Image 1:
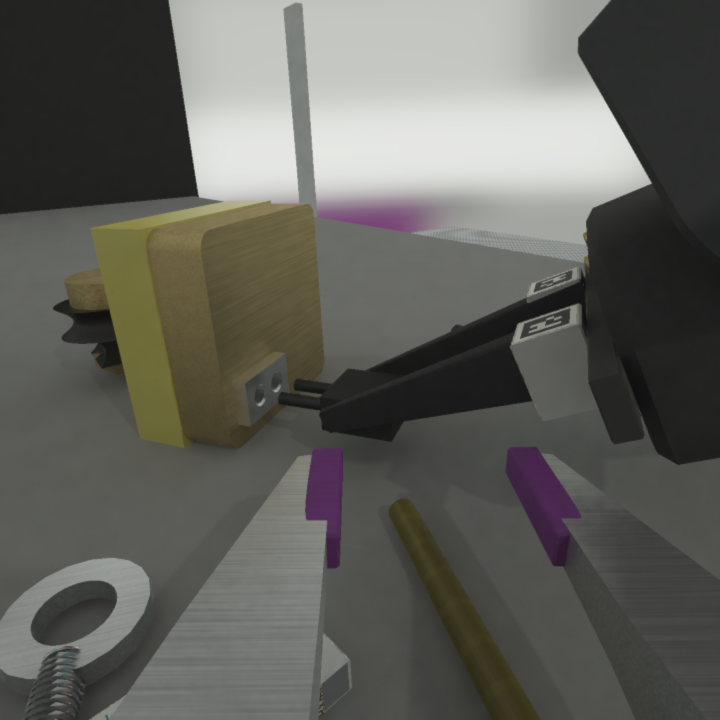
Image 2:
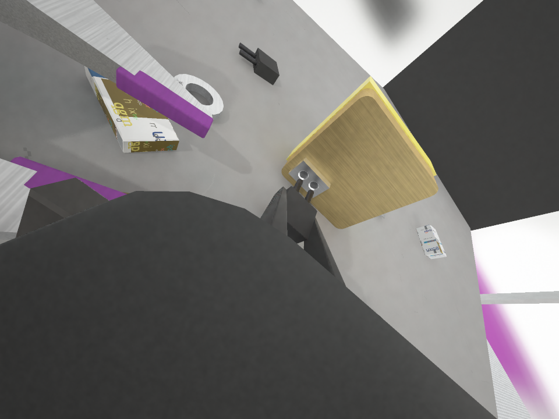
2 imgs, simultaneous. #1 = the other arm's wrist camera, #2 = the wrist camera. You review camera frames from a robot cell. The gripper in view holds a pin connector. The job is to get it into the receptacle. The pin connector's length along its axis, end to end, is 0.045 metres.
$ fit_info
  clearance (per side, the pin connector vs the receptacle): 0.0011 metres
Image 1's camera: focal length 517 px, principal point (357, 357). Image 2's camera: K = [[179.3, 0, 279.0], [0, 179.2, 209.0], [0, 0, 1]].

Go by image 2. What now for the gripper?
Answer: It's lined up and straight, so guide it straight in.
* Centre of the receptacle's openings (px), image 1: (268, 388)
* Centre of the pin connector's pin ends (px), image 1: (289, 391)
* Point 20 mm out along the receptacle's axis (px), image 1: (315, 395)
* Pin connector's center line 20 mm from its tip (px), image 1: (337, 398)
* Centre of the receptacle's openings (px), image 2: (308, 180)
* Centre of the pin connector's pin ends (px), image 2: (305, 186)
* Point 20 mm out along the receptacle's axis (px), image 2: (301, 195)
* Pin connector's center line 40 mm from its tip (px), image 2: (288, 224)
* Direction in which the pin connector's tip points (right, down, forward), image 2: [0.36, -0.65, 0.67]
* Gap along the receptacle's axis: 8.8 mm
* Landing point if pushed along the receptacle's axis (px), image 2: (308, 180)
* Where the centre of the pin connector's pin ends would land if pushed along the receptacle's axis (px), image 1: (268, 388)

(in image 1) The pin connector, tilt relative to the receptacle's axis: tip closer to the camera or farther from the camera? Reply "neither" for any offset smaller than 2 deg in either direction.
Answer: neither
